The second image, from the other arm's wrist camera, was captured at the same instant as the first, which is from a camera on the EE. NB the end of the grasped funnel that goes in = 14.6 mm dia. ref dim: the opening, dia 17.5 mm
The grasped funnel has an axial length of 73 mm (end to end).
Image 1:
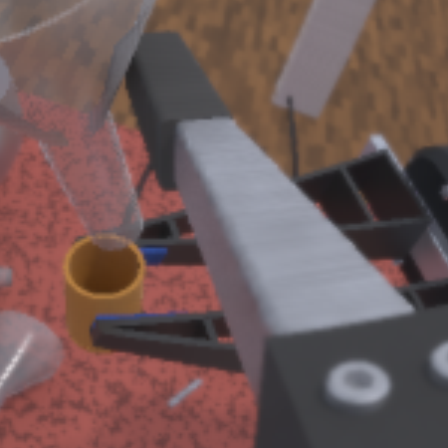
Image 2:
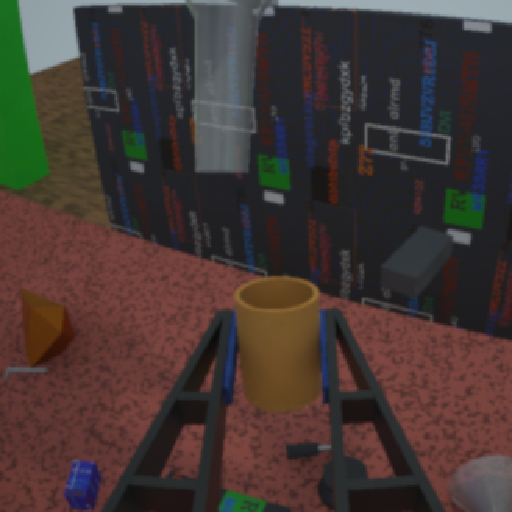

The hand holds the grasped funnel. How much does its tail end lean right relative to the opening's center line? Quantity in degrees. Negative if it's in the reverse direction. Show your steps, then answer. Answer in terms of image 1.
Tip at (116, 227)
50 mm back along its center line: (44, 55)
If it were straight, that would be at (119, 42)
The difference has a component of 75.3 px left
At about 5.94 px/mm, that's 75.3 / 5.94 = 12.7 mm
Its tail end leans asin(12.7 / 50) = 15° that way, so its tip points right
So: -15

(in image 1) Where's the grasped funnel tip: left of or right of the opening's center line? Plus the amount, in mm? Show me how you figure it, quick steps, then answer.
Tip at (116, 227), opening at (104, 265)
Gap along the axis ≈ 29.3 mm
Pushed straight in, it lands at (114, 302)
Its miss has a component of 10.7 px right
Scale that way ≈ 4.16 px/mm
Offset = 10.7 / 4.16 = 2.6 mm
So: 2.6 mm right

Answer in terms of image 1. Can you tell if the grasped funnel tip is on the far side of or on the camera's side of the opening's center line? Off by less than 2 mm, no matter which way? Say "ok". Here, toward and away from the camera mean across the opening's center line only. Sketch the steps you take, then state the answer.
Image 1: tip at (116, 227), opening at (104, 265)
Image 2: tip at (221, 172), opening at (276, 293)
Let g be the gap along the axis, d the offset away from image 1's camera, and s the offset to the right in image 1
s ≈ 2.6 mm
In image 1 it looks 8.2 mm out along the axis: 0.58 g + 0.82 d - 0.01 s = 8.2
In image 2 it looks 27.1 mm out along the axis: 0.91 g - 0.13 d - 0.39 s = 27.1
Solving: g = 29.4 mm, d = -10.7 mm
So: camera's side

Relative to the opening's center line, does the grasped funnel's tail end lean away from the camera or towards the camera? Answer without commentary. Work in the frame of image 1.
towards
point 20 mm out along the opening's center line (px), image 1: (104, 215)
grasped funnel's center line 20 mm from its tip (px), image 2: (224, 83)
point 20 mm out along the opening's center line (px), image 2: (273, 211)
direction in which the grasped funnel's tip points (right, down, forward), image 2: [-0.01, 1.00, -0.04]
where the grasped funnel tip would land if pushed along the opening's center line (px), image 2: (230, 293)

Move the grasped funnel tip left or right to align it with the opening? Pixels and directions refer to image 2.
right

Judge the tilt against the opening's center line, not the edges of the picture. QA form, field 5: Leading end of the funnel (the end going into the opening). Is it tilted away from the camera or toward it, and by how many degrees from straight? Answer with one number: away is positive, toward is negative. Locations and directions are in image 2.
-14°
